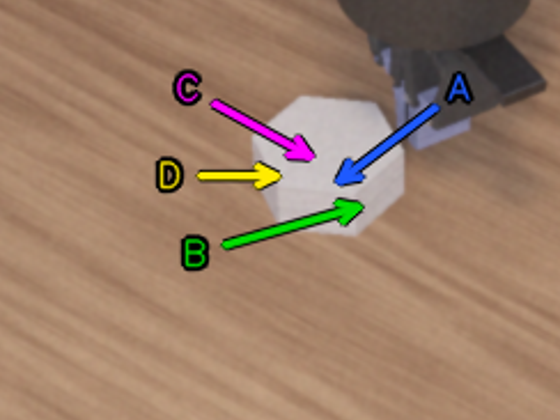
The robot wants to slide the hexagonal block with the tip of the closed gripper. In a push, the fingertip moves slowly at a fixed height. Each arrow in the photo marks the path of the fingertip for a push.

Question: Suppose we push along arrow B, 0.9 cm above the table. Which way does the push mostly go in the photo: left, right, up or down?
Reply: right

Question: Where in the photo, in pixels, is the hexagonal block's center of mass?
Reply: [328, 165]

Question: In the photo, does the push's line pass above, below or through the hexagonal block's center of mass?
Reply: Below it

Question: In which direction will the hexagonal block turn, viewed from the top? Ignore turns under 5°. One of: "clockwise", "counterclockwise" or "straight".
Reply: counterclockwise
